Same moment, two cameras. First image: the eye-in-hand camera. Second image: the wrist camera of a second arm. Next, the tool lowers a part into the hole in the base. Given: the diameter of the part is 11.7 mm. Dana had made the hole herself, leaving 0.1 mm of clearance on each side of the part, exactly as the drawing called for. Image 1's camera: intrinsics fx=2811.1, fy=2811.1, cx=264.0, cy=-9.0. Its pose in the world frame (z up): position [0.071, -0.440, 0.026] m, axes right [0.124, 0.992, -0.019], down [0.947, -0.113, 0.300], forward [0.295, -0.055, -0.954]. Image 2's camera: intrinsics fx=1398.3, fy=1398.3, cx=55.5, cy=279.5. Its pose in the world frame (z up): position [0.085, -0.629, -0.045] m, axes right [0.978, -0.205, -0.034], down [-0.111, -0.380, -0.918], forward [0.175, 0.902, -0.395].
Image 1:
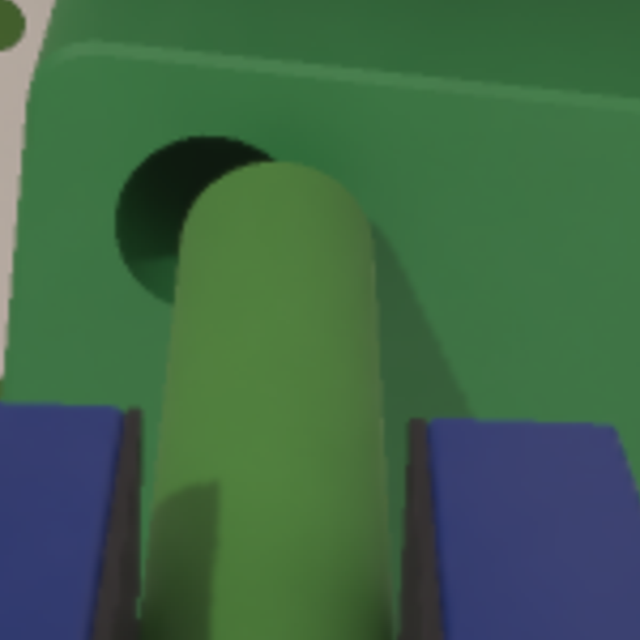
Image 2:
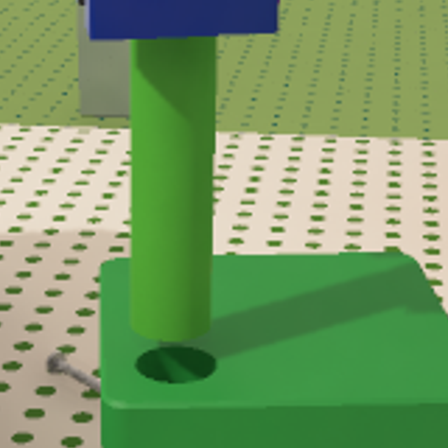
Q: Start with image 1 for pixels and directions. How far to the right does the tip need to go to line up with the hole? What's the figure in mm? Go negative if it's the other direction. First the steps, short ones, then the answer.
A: Tip at (276, 251), hole at (210, 225)
Gap along the axis ≈ 4.5 mm
Pushed straight in, it lands at (278, 223)
Its miss has a component of 67.6 px to the right
Scale that way ≈ 16.09 px/mm
Offset = 67.6 / 16.09 = 4.2 mm
Answer: -4.2
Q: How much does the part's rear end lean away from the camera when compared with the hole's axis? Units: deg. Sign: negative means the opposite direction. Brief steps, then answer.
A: If it were straight, the part would be seen about 23° from end-on
It's seen about 23° from end-on
Its rear end leans 23 - 23 = 0°
Answer: 0
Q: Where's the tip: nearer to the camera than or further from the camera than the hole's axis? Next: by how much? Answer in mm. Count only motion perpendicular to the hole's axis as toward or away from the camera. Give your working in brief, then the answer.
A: Image 1: tip at (276, 251), hole at (210, 225)
Image 2: tip at (170, 324), hole at (176, 364)
Let g be the gap along the axis, d the offset away from image 1's camera, and s the offset to the right in image 1
s ≈ 4.2 mm
In image 1 it looks 1.2 mm out along the axis: 0.38 g + 0.92 d - 0.03 s = 1.2
In image 2 it looks 5.8 mm out along the axis: 0.89 g + 0.04 d + 0.45 s = 5.8
Solving: g = 4.4 mm, d = -0.4 mm
Answer: nearer, 0.4 mm
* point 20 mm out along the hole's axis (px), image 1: (196, 362)
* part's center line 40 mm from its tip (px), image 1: (267, 591)
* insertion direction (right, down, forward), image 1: [0.02, -0.30, 0.95]
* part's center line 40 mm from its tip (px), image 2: (173, 55)
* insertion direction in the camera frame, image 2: [0.03, 0.92, 0.39]
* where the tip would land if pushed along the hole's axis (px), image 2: (170, 351)
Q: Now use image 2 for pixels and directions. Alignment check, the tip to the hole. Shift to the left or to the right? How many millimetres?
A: right, 0.8 mm
